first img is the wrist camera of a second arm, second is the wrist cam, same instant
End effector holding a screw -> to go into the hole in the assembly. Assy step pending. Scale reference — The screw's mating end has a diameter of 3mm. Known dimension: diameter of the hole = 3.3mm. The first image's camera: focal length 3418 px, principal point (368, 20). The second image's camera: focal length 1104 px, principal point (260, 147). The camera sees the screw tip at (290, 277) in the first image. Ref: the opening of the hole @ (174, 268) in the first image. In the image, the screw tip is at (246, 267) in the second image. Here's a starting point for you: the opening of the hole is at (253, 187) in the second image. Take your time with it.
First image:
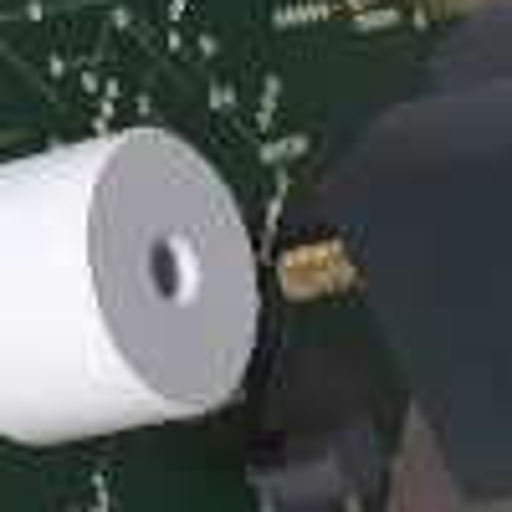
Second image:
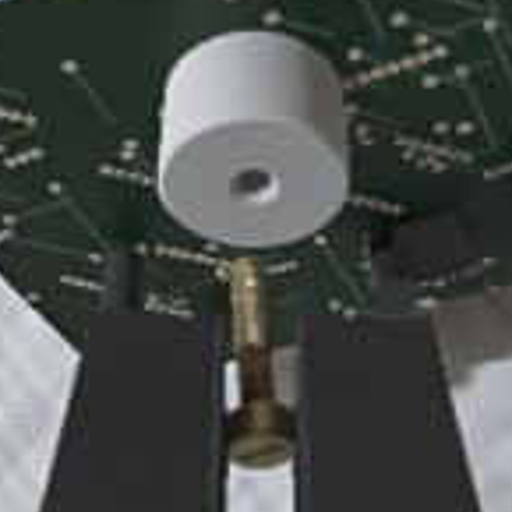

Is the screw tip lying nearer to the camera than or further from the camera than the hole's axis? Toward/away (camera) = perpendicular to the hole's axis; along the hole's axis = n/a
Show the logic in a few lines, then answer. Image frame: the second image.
The second image: leading end at (246, 267), hole at (253, 187)
The first image: leading end at (290, 277), hole at (174, 268)
Let g be the gap along the axis, d the offset away from the second image's camera, and s the offset to the right in the second image
s ≈ -0.6 mm
In the second image it looks 7.1 mm out along the axis: 0.72 g + 0.69 d = 7.1
In the first image it looks 2.1 mm across the axis (down is positive): 0.93 d - 0.36 s = 2.1
Solving: g = 7.9 mm, d = 2.0 mm
So: Further

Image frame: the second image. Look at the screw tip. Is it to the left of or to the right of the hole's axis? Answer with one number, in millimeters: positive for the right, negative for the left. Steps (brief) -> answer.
Leading end at (246, 267), hole at (253, 187)
Gap along the axis ≈ 7.9 mm
Pushed straight in, it lands at (247, 201)
Its miss has a component of 6.5 px to the left
Scale that way ≈ 10.82 px/mm
Offset = 6.5 / 10.82 = 0.6 mm
So: -0.6
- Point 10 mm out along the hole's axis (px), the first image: (309, 236)
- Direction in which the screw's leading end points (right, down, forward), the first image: [-0.85, 0.26, 0.46]
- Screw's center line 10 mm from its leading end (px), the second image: (254, 362)
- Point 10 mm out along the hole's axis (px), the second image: (253, 271)
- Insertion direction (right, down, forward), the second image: [0.00, -0.70, 0.72]
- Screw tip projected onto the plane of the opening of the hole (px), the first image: (183, 301)
